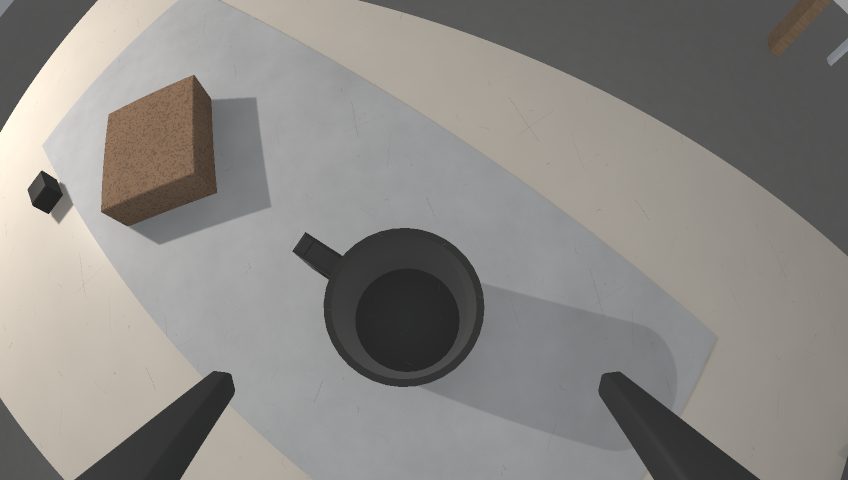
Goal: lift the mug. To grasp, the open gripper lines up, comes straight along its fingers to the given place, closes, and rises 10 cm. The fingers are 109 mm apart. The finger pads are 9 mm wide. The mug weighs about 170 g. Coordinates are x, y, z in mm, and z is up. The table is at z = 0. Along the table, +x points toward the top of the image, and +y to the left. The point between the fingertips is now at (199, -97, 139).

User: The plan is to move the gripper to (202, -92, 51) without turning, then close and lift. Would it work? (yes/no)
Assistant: no
